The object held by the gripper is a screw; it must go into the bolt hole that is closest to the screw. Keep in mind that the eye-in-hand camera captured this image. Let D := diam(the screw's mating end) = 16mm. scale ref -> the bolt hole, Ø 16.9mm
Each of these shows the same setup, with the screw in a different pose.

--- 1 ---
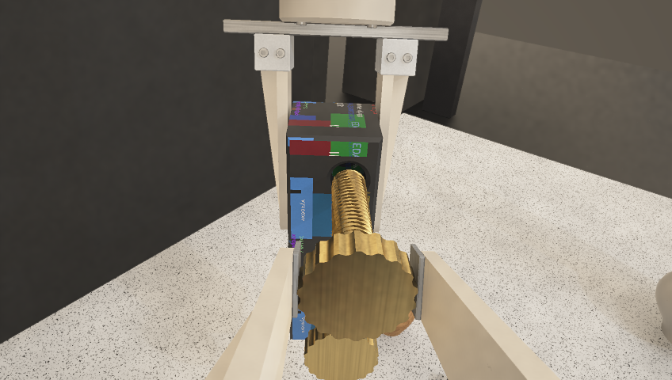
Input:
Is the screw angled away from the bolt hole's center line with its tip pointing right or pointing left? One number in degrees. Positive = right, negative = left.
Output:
0
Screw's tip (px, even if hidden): x=348, y=183

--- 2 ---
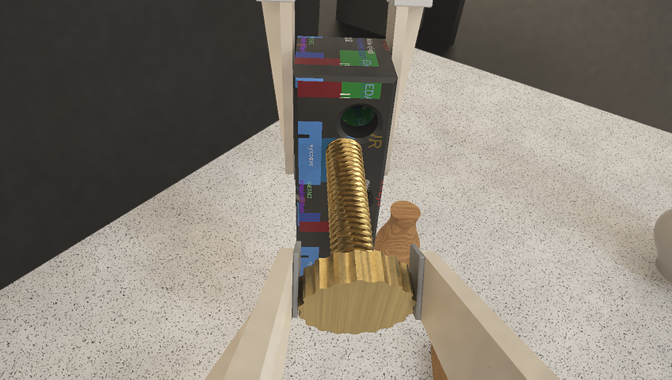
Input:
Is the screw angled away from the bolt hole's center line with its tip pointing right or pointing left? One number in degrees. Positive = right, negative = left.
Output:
0
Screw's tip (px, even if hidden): x=343, y=150
